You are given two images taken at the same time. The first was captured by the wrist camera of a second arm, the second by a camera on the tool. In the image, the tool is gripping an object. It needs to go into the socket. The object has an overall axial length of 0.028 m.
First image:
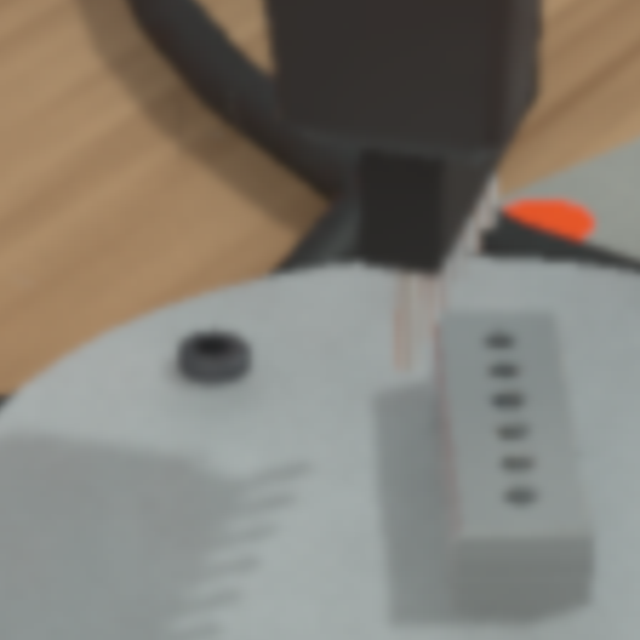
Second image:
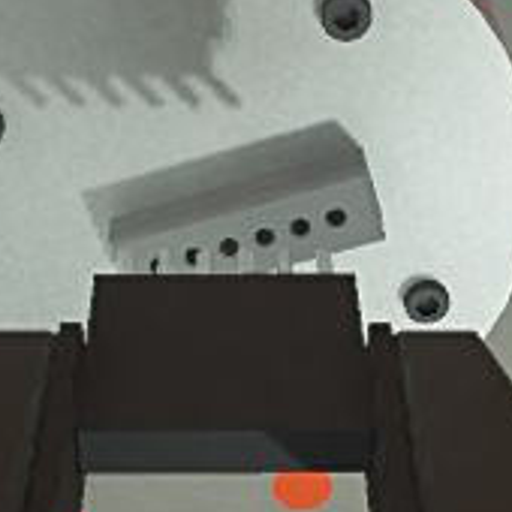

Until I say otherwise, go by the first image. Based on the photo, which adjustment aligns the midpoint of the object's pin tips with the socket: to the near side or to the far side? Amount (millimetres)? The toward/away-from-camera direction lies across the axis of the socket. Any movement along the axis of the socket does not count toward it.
Far side, 1 mm

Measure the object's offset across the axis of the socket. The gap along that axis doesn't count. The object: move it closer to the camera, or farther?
Farther

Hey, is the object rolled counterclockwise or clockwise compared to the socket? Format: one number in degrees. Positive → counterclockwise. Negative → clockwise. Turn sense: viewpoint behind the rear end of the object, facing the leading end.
-18

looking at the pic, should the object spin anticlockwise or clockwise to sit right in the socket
anticlockwise
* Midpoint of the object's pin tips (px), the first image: x=446, y=292
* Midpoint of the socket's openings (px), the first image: x=509, y=414
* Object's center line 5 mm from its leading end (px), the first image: x=449, y=209
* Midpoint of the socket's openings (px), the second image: x=246, y=243
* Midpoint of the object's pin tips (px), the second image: x=225, y=255
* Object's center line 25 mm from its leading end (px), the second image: x=225, y=424
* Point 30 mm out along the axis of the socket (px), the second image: x=248, y=435
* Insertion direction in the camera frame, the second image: [0.00, -0.61, 0.79]
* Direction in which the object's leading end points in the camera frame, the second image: [-0.01, -0.61, 0.79]
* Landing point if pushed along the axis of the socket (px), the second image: x=225, y=210
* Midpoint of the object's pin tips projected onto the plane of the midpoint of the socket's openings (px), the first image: x=441, y=422
